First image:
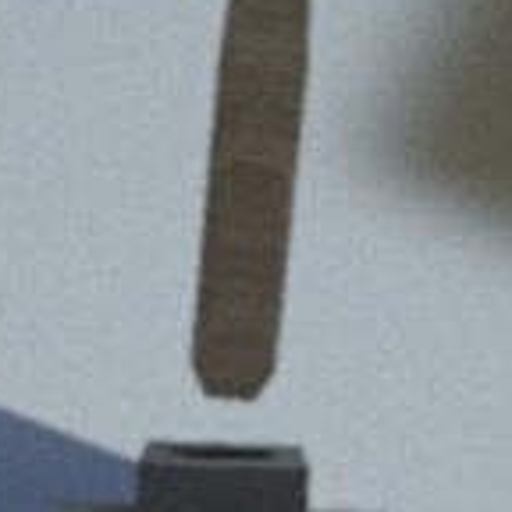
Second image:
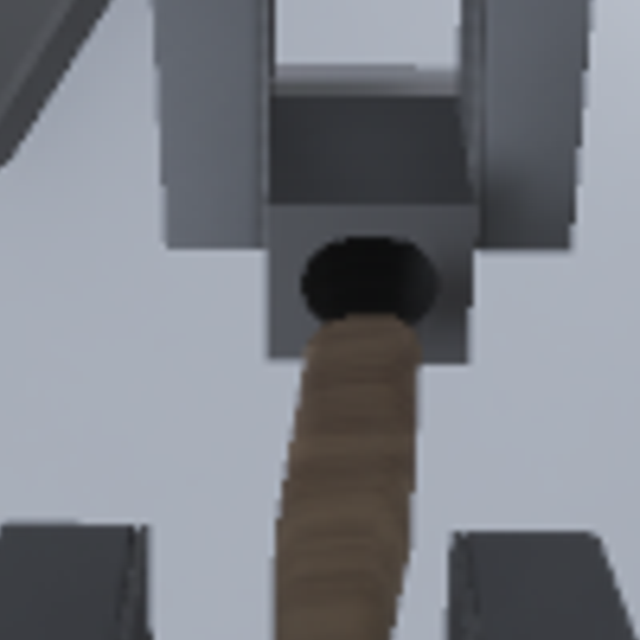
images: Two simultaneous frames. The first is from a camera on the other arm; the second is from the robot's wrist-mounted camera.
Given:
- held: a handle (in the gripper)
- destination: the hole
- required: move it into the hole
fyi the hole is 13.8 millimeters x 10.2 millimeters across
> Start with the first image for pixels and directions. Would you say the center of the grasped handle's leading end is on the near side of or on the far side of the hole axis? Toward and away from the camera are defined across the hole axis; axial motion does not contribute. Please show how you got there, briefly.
The first image: leading end at [229, 398], hole at [224, 453]
The second image: leading end at [365, 337], hole at [369, 285]
Let g be the gap along the axis, d the offset away from the first image's camera, and s the offset to the right in the first image
s ≈ 0.5 mm
In the first image it looks 7.1 mm out along the axis: 0.98 g + 0.18 d = 7.1
In the second image it looks 5.1 mm out along the axis: 0.38 g + 0.92 d - 0.07 s = 5.1
Solving: g = 6.7 mm, d = 2.8 mm
Final answer: far side
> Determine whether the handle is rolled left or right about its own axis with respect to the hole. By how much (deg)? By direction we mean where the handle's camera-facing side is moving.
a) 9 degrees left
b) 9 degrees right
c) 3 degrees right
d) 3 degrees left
b
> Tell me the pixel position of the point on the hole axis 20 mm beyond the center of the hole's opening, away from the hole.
[229, 294]
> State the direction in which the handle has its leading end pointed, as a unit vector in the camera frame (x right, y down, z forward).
[-0.10, 0.98, 0.18]
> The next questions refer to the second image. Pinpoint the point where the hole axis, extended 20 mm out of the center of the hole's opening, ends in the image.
[374, 367]
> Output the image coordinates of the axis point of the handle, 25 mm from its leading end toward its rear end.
[352, 452]
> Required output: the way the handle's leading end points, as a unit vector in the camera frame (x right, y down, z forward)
[0.06, -0.45, 0.89]
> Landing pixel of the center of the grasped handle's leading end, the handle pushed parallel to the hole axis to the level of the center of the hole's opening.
[364, 311]
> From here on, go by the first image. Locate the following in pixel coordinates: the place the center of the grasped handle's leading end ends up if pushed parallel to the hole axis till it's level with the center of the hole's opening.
[228, 449]
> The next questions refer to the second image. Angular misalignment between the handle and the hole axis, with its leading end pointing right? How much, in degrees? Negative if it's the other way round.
4
